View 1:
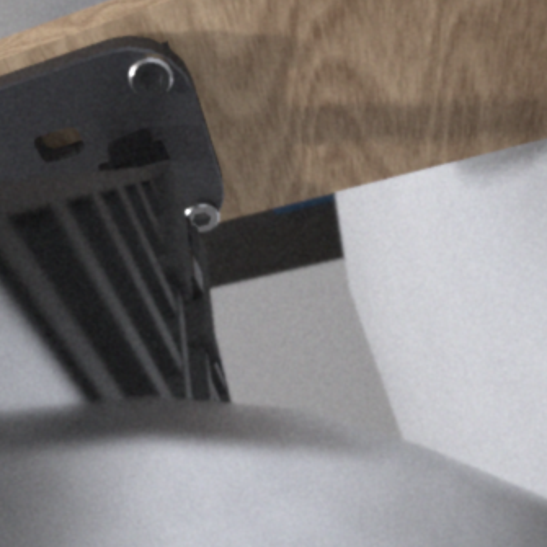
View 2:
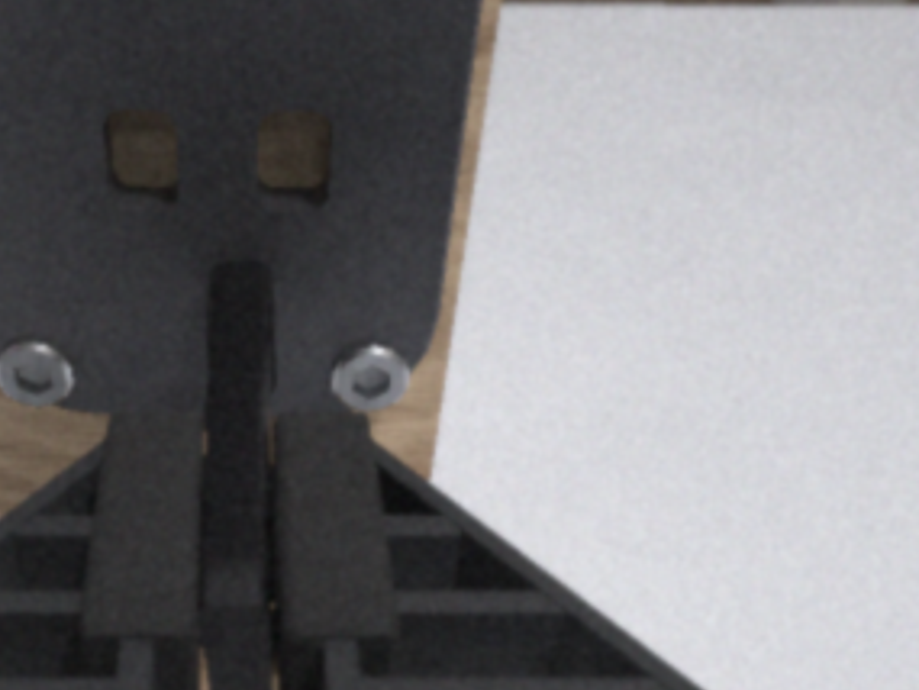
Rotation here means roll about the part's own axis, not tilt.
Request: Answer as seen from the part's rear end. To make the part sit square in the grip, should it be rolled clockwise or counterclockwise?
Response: Clockwise
